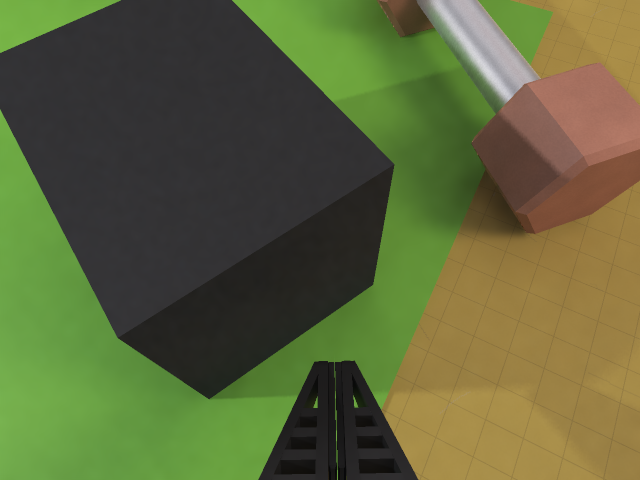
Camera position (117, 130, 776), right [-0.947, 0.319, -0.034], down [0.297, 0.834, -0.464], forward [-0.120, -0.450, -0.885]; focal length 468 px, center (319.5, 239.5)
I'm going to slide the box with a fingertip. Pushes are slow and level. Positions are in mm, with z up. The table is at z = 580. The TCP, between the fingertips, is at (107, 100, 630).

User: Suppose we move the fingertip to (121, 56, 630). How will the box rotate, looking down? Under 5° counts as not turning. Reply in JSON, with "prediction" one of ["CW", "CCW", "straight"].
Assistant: {"prediction": "straight"}

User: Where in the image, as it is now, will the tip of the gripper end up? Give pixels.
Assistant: (255, 258)

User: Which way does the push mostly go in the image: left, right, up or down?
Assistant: up

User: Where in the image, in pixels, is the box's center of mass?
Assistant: (204, 190)

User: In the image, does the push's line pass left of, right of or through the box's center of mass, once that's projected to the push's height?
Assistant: Through it

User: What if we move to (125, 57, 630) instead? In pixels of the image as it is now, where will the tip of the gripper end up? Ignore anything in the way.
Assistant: (243, 266)
